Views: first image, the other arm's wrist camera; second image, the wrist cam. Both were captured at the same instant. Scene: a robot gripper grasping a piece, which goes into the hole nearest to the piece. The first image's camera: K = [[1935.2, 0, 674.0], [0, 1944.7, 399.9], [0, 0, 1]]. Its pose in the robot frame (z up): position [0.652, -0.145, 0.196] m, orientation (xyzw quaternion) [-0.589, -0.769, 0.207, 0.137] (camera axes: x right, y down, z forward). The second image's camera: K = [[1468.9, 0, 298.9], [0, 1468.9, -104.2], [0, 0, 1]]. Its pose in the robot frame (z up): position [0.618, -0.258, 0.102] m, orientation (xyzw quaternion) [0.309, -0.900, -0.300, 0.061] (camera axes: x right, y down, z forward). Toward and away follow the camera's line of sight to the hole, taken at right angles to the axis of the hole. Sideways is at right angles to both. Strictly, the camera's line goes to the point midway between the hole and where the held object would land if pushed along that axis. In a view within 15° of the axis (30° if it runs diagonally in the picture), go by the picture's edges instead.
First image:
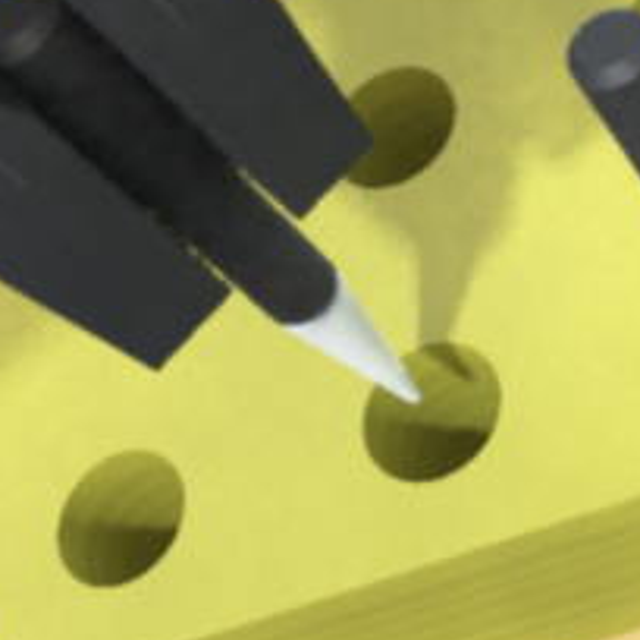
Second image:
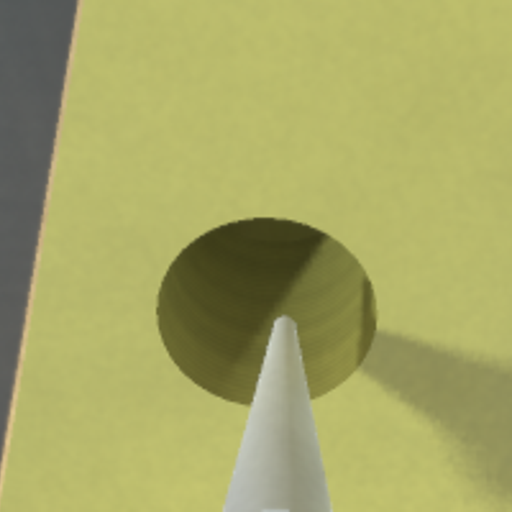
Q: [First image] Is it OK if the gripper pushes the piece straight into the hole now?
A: Yes. It's lined up and straight, so push it straight in.

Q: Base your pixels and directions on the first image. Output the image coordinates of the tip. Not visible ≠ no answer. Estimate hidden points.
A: [414, 395]

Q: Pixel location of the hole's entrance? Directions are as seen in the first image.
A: [431, 411]

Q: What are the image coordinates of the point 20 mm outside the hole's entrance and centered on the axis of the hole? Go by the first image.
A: [325, 313]

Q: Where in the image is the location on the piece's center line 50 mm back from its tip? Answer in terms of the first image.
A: [90, 93]

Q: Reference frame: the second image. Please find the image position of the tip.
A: [284, 325]

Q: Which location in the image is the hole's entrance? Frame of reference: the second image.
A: [266, 314]

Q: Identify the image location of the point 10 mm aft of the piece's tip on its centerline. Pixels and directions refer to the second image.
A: [280, 432]

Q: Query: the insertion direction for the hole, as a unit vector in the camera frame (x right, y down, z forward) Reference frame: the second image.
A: [0.02, -0.31, 0.95]

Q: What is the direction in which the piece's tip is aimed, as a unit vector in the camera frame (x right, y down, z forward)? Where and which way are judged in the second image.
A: [0.01, -0.31, 0.95]

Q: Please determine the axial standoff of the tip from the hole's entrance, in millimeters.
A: 2 mm

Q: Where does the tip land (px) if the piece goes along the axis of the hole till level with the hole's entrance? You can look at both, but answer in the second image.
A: [285, 308]

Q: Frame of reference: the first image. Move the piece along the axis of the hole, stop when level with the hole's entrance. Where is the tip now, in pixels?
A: [422, 403]
